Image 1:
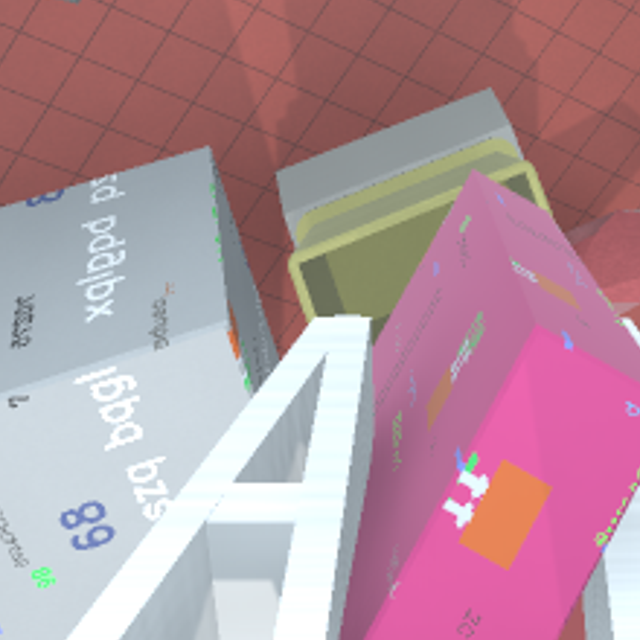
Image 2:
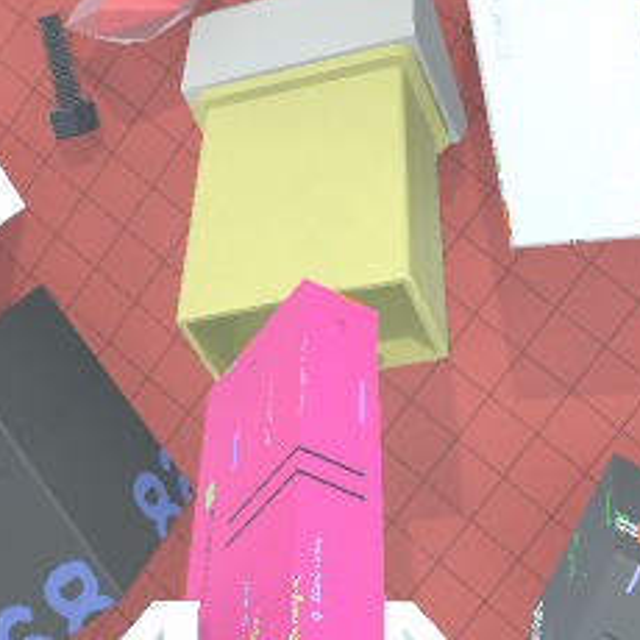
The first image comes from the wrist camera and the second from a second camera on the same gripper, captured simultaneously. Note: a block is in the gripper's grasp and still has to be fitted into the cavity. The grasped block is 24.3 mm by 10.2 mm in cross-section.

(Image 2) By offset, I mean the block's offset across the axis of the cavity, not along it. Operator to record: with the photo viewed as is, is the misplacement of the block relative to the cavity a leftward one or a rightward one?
Leftward
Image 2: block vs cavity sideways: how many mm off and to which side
2.7 mm, left
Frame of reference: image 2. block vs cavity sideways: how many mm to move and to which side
2.7 mm, right
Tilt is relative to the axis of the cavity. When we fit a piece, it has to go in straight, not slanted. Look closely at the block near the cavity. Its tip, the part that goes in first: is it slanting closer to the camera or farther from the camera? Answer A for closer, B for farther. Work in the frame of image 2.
B
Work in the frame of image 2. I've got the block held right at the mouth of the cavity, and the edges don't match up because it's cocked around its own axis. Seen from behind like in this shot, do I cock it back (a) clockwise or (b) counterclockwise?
a
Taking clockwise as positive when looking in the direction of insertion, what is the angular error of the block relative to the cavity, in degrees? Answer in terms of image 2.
-39°
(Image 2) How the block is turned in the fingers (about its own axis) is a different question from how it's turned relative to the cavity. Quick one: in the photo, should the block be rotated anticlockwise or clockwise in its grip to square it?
It should be rotated anticlockwise in its grip.
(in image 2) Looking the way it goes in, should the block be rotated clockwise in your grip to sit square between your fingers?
No
